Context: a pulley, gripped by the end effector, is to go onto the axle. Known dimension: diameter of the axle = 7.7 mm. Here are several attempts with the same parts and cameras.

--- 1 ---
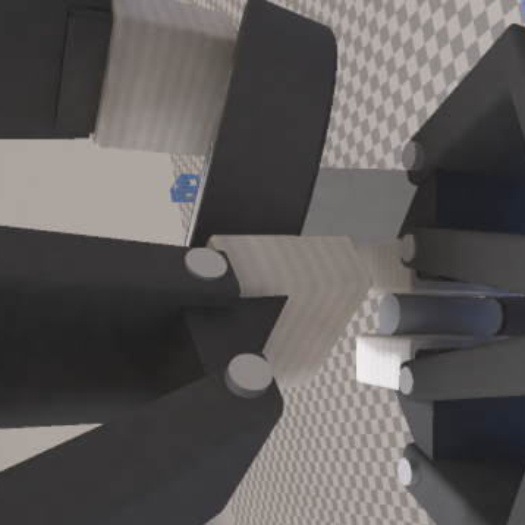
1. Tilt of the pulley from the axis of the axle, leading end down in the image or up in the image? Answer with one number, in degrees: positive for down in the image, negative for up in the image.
+10.2
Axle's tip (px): x=388, y=313
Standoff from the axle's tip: 18 mm

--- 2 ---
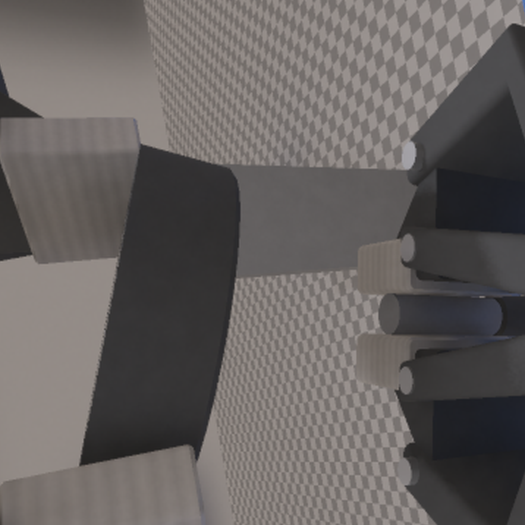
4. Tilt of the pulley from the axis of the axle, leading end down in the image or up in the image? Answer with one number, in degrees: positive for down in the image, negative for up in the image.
+8.7
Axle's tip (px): x=388, y=313
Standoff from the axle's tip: 33 mm

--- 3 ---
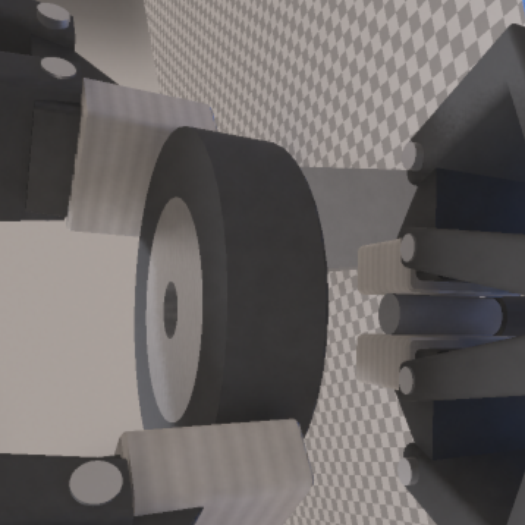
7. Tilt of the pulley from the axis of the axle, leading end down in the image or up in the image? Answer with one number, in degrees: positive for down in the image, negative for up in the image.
0.0
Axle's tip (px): x=388, y=313
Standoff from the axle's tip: 25 mm

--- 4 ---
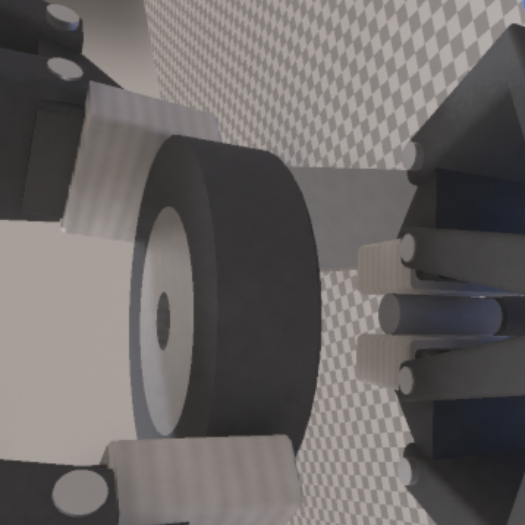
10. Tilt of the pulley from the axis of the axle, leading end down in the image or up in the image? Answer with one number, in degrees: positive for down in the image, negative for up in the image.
0.0
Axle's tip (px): x=388, y=313
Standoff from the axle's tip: 26 mm
